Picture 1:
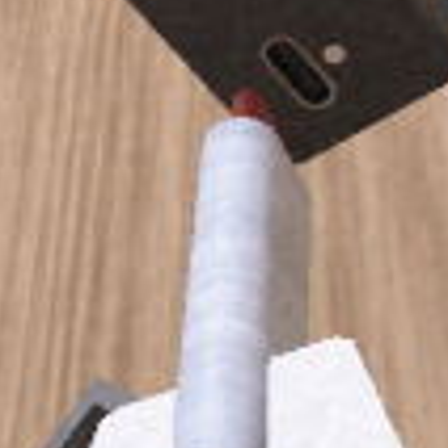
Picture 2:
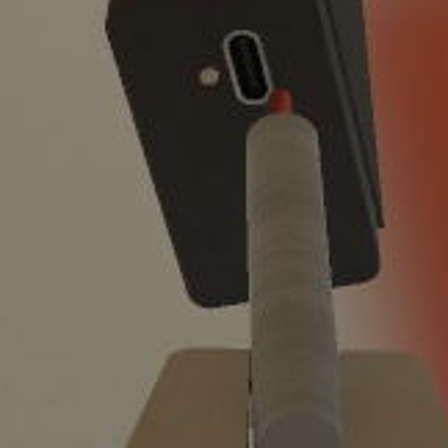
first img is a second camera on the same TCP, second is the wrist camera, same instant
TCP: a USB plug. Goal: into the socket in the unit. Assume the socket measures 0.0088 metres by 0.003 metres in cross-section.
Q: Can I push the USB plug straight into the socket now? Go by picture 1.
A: Not yet. Twist the USB plug 12.4° counterclockwise, as seen from its rear end. Move the USB plug 0.0036 m right. Then guide it straight in.

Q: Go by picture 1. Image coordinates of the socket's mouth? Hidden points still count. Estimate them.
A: [298, 72]

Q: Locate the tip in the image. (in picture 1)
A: [260, 119]

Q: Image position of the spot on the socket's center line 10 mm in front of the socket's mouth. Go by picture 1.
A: [298, 139]

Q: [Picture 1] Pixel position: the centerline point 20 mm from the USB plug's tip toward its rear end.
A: [250, 277]

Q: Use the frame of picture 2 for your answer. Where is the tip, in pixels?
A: [279, 120]

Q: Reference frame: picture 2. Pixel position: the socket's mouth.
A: [248, 67]

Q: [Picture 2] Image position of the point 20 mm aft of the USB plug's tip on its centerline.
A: [287, 258]

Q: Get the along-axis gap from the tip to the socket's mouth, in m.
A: 0.0072

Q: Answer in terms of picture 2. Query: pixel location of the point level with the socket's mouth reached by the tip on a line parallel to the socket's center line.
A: [278, 78]

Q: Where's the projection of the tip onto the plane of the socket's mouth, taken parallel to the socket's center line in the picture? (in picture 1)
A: [262, 72]
